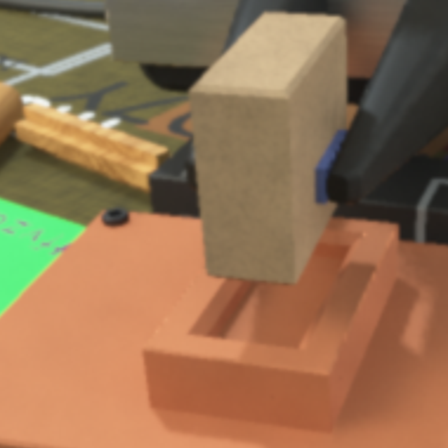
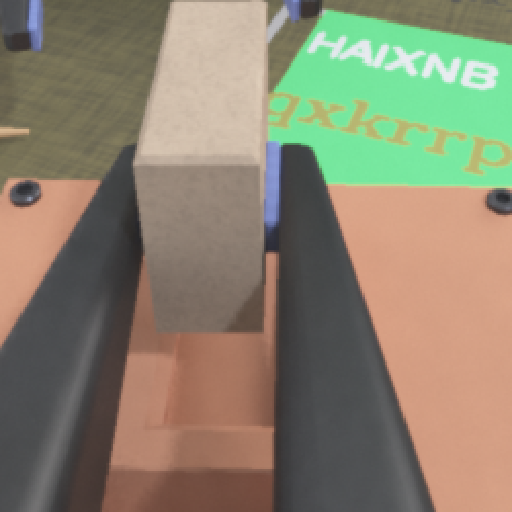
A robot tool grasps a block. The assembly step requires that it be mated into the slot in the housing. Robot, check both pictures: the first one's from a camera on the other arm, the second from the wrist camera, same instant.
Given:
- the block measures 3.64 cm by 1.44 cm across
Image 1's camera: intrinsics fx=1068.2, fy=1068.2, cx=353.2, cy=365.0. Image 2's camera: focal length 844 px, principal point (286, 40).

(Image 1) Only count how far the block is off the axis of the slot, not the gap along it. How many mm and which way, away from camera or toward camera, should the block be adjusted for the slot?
3.7 mm away from the camera.
